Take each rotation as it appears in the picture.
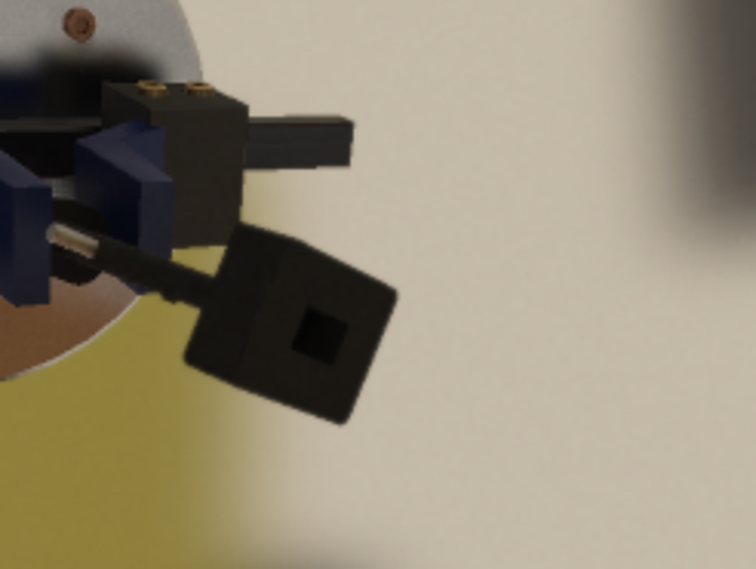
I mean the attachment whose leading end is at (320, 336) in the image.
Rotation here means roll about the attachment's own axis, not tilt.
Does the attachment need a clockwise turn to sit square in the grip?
No
